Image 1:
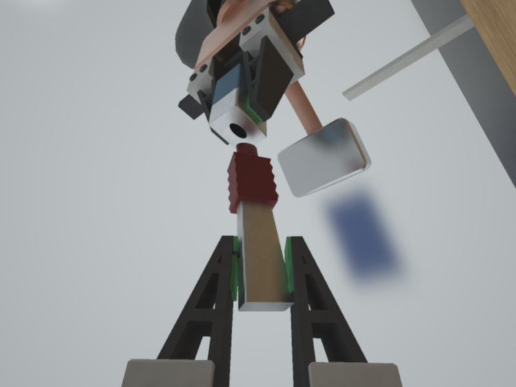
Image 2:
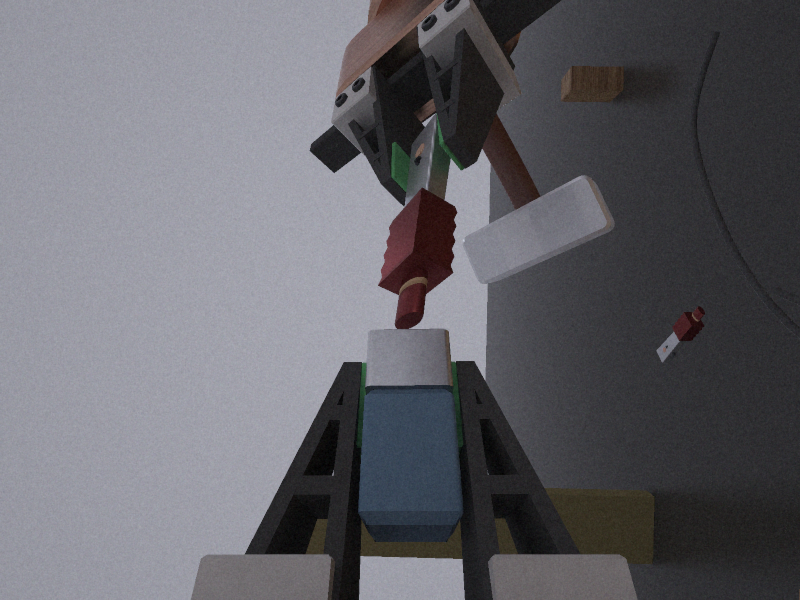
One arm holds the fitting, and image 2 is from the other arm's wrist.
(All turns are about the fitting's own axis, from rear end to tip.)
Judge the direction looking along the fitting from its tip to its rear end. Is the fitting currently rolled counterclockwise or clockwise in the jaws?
Counterclockwise
